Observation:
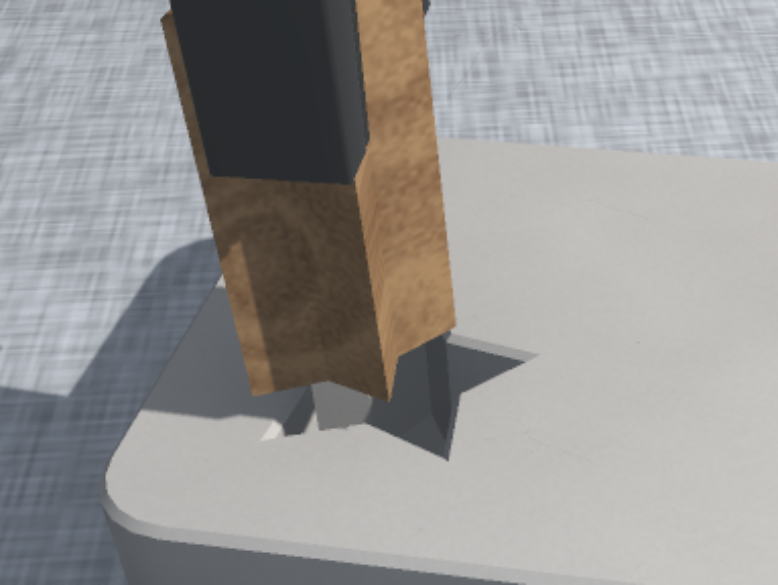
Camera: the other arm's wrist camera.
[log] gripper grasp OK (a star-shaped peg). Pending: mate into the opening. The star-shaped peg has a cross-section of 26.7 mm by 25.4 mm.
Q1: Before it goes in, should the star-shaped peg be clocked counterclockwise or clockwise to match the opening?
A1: clockwise

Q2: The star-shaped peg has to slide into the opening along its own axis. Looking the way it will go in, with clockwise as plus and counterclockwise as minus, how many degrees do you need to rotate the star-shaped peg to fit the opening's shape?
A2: +3°

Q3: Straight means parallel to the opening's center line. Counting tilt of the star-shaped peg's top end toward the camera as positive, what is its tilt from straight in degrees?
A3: -2°

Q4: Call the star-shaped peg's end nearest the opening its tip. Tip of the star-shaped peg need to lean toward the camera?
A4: No

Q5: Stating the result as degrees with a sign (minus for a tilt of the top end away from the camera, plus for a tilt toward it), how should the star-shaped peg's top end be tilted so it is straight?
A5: +2°

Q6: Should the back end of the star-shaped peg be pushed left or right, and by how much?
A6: Right, 2°

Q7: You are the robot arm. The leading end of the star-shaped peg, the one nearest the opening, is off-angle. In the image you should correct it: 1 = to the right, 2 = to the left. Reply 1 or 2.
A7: 2

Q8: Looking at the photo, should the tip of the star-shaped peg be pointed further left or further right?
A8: It should be pointed further left.

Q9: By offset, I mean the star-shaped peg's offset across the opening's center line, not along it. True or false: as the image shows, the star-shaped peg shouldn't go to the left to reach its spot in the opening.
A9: True

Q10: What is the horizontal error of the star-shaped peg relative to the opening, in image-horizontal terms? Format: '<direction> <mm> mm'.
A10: left 5 mm

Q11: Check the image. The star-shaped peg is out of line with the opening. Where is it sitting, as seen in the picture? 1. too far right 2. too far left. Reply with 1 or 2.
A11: 2
